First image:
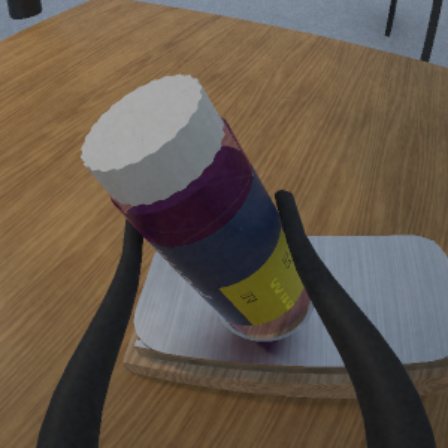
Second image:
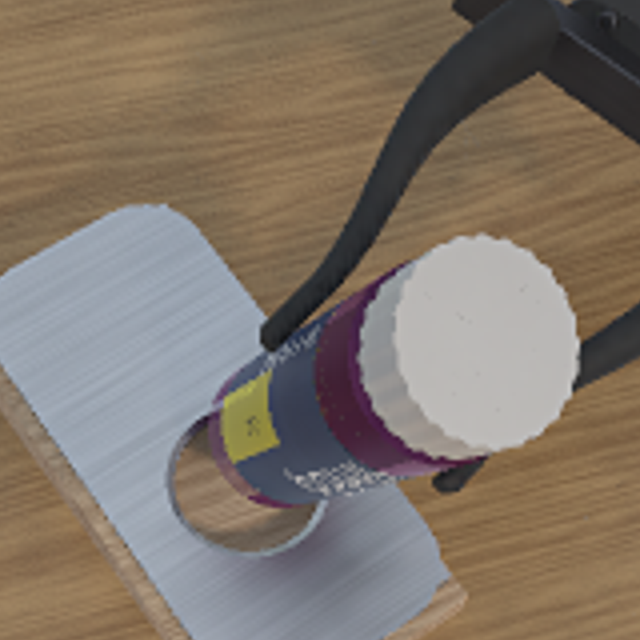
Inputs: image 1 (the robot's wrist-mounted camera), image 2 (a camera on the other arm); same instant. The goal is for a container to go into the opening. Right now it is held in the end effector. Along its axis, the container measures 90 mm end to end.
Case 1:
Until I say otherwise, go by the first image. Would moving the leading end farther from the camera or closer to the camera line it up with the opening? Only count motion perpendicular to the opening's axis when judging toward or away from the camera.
Farther
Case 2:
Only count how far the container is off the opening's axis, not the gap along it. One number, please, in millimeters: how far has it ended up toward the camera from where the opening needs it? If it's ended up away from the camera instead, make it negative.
+8 mm
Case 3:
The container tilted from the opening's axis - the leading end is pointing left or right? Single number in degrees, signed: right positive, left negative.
21
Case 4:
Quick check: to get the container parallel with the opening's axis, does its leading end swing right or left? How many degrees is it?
Left, 21 degrees
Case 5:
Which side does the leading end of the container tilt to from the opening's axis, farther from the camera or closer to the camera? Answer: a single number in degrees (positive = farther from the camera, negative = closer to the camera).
5
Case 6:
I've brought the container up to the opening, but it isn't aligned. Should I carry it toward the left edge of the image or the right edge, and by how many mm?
The left edge, 1 mm
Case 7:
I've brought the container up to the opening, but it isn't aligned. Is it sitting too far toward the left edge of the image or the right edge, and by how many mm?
The right edge, 1 mm
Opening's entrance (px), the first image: (265, 297)
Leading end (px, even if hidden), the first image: (268, 294)
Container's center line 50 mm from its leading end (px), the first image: (211, 219)
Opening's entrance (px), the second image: (248, 479)
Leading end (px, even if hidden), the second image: (276, 434)
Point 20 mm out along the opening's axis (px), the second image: (254, 447)
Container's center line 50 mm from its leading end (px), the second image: (371, 393)
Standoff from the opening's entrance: 1.6 cm
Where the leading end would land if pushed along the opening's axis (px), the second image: (270, 459)
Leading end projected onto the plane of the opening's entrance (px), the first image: (266, 313)
